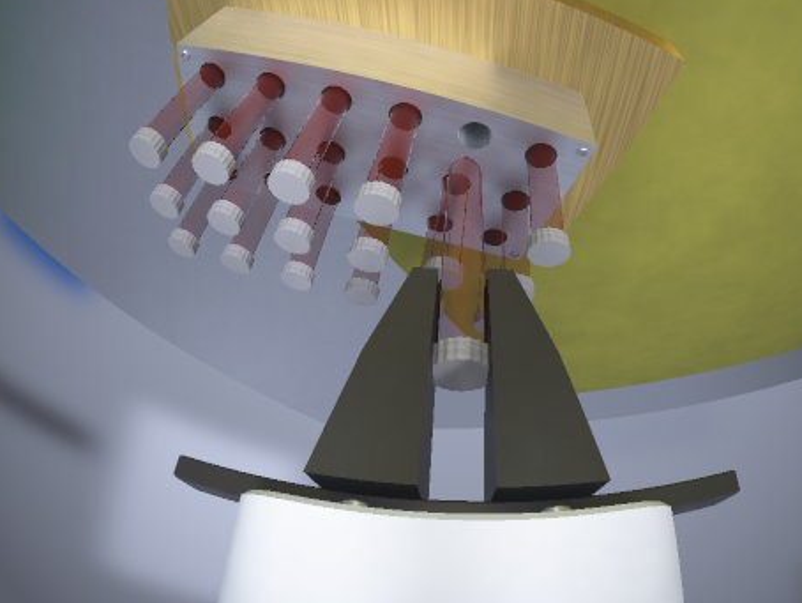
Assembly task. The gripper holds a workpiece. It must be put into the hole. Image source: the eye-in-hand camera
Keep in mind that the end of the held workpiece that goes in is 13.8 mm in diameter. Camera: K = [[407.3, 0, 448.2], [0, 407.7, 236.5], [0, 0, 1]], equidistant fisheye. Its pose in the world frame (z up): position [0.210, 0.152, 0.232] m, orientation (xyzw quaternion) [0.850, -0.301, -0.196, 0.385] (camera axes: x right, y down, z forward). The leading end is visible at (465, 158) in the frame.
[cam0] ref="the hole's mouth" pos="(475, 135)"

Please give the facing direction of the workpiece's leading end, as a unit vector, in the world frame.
[-0.16, -0.09, -0.98]
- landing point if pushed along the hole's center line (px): (467, 138)
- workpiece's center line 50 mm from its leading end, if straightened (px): (454, 245)
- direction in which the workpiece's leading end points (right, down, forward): [0.04, -0.65, 0.76]

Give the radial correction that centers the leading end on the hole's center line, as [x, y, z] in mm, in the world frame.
[4.1, -0.8, 0.0]
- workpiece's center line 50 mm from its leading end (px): (463, 229)

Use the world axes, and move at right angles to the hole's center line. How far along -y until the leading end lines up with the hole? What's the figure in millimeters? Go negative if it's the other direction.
+0.8

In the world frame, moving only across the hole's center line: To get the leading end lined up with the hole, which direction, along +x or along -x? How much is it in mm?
+x, 4.1 mm

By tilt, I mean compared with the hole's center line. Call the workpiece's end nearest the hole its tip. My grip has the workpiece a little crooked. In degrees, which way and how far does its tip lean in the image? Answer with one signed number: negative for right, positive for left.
3°

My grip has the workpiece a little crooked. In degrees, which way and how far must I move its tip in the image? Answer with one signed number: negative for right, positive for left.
-3°
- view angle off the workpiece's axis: 30°
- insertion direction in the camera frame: [0.10, -0.77, 0.63]
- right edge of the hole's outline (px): (491, 137)

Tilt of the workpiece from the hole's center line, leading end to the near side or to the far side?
far side

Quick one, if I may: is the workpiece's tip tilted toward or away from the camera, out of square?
Away
